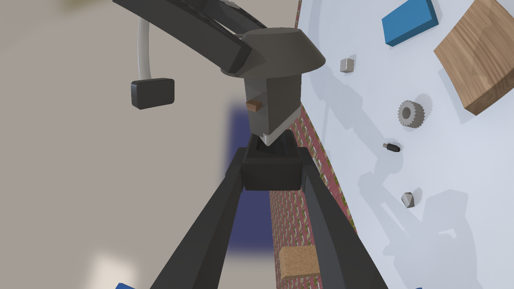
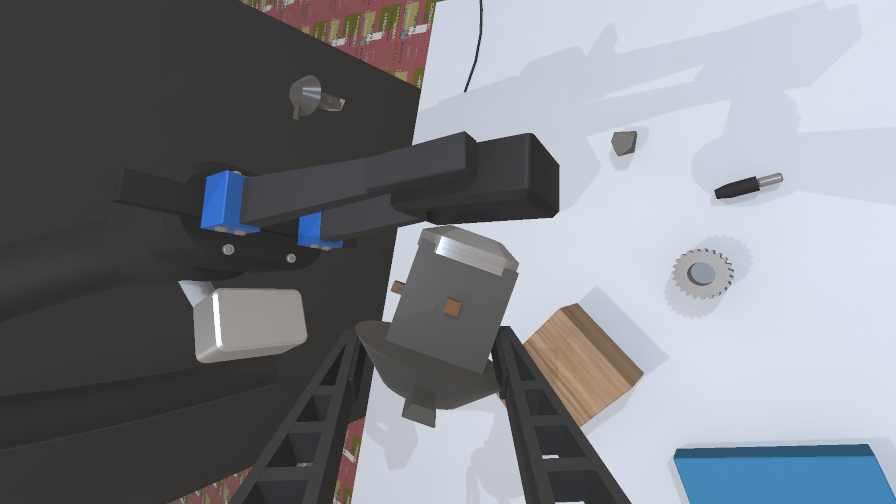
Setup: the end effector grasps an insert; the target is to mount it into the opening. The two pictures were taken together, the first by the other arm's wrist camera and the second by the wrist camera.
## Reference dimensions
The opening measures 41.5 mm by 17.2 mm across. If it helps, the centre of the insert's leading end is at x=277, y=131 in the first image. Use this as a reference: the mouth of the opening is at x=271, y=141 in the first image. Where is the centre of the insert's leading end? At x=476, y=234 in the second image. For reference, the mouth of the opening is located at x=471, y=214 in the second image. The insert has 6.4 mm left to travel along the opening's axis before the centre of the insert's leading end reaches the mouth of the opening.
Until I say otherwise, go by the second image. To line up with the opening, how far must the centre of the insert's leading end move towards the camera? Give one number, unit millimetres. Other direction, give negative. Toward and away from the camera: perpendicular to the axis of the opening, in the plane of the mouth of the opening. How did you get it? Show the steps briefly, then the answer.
The second image: tip at x=476, y=234, opening at x=471, y=214
The first image: tip at x=277, y=131, opening at x=271, y=141
Let g be the gap along the axis, d the offset away from the second image's camera, and s the offset to the right in the second image
s ≈ 2.2 mm
In the second image it looks 6.9 mm out along the axis: 0.97 g + 0.23 d = 6.9
In the first image it looks 3.6 mm across the axis (right is positive): 0.88 d + 0.47 s = 3.6
Solving: g = 6.4 mm, d = 2.9 mm
Answer: 2.9
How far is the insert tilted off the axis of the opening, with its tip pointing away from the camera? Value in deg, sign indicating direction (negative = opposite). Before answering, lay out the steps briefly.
If it were straight, the insert would be seen about 80° from end-on
It's seen about 88° from end-on
Its rear end leans 88 - 80 = 8° further from the camera, so its tip points nearer to the camera
Answer: -8
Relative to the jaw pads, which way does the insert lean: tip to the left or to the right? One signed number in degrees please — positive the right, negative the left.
20
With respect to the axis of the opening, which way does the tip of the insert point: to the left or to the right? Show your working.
Tip at x=476, y=234
50 mm back along its center line: x=428, y=367
If it were straight, that would be at x=470, y=382
The difference has a component of 43.2 px to the left
At about 2.93 px/mm, that's 43.2 / 2.93 = 14.7 mm
Its rear end leans asin(14.7 / 50) = 17° that way, so its tip points to the right
Answer: right
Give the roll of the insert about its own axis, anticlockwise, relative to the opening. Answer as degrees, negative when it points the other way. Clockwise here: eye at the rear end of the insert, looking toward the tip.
-34
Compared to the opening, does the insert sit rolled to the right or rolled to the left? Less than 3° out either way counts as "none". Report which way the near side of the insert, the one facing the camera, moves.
right
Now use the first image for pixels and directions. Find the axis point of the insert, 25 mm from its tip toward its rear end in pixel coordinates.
x=276, y=93
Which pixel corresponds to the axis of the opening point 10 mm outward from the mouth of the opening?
x=271, y=125
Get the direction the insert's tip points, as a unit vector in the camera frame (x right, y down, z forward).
[0.08, 0.76, 0.65]
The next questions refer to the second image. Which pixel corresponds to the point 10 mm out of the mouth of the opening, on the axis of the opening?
x=469, y=242
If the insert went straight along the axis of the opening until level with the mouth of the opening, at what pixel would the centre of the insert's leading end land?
x=477, y=216
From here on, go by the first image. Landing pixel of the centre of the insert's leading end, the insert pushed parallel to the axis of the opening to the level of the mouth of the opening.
x=277, y=141
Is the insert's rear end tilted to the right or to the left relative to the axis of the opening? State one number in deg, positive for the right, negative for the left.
-1
